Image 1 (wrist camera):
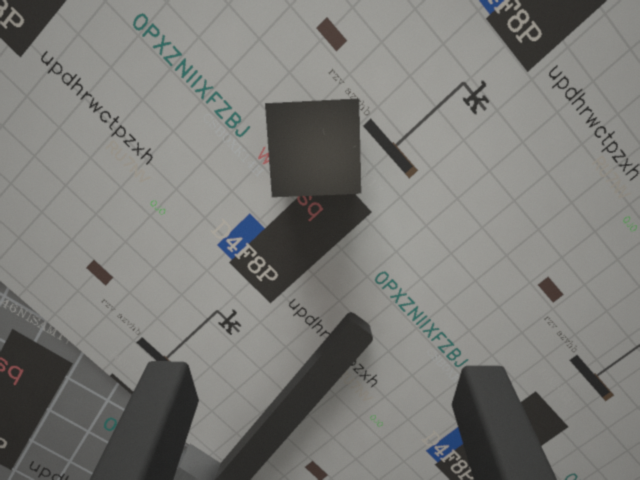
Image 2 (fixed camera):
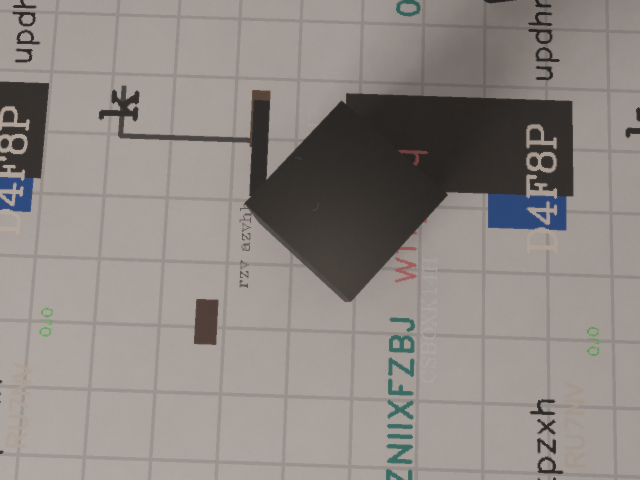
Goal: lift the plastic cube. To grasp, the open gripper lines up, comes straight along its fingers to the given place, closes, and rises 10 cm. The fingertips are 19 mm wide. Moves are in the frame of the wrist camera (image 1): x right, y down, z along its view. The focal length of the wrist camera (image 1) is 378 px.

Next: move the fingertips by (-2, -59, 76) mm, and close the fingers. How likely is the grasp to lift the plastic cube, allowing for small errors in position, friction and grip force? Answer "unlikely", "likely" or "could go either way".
could go either way

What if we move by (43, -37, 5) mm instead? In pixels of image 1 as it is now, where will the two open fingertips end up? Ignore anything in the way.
(340, 256) and (593, 258)

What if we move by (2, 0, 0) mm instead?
(202, 382) and (463, 386)
